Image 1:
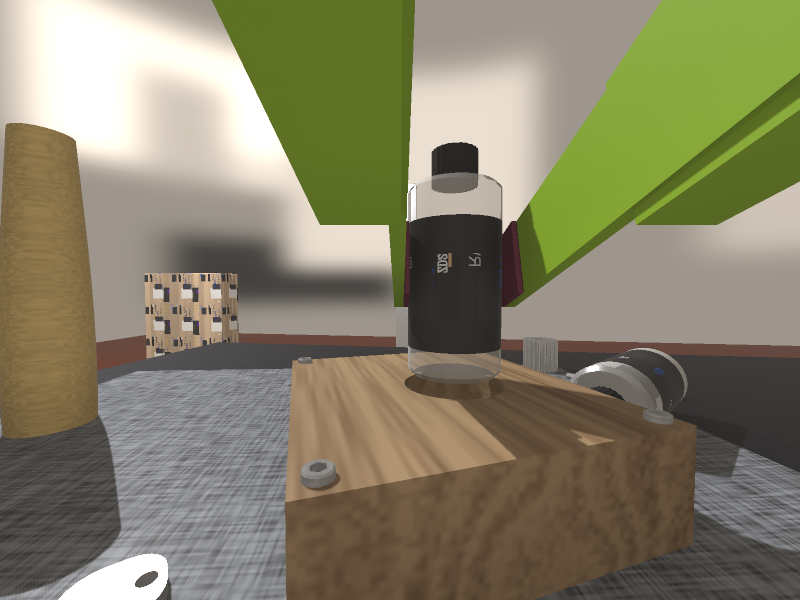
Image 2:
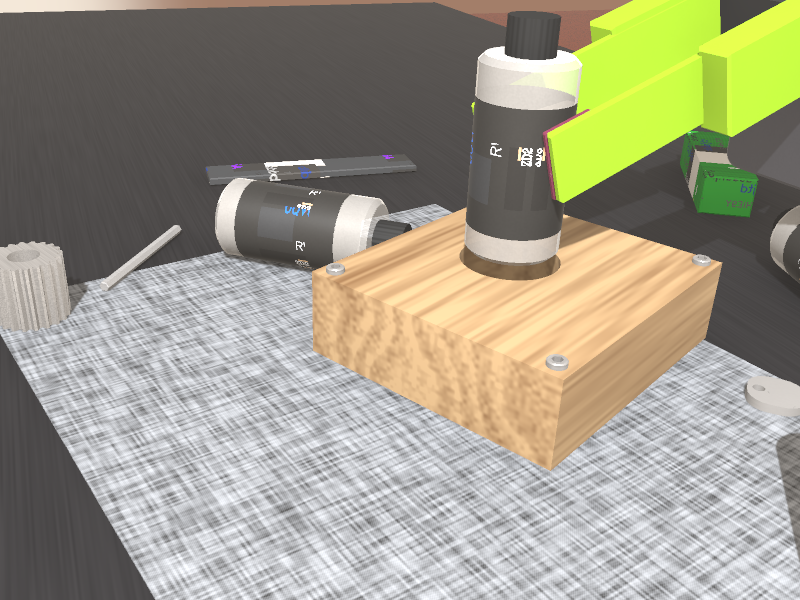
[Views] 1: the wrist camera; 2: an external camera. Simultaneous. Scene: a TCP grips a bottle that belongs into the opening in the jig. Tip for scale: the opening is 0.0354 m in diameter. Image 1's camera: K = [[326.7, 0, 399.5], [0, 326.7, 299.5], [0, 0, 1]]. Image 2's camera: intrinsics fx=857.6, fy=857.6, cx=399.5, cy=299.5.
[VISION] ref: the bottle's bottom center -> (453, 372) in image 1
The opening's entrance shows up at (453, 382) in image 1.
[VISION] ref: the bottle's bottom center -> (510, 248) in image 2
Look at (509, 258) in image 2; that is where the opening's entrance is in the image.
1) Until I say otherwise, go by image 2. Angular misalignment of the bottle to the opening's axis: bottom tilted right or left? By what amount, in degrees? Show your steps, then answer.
Bottom at (510, 248)
50 mm back along its center line: (525, 106)
If it were straight, that would be at (525, 106)
The difference has a component of 0.0 px left
At about 3.13 px/mm, that's 0.0 / 3.13 = 0.0 mm
Its top leans asin(0.0 / 50) = 0° that way
=> 0 deg

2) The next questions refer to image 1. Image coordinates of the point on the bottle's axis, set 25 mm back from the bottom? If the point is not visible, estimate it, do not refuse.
(453, 303)

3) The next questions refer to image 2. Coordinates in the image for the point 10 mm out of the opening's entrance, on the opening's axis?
(512, 232)

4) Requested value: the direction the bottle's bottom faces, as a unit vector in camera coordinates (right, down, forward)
[-0.04, 0.89, 0.45]

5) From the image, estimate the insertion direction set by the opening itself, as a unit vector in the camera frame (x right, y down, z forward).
[-0.04, 0.89, 0.45]

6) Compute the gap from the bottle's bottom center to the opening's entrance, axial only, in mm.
3.9

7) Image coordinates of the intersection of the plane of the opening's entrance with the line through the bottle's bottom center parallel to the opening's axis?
(509, 258)

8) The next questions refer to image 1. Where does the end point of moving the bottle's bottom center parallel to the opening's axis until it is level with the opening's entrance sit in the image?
(453, 382)
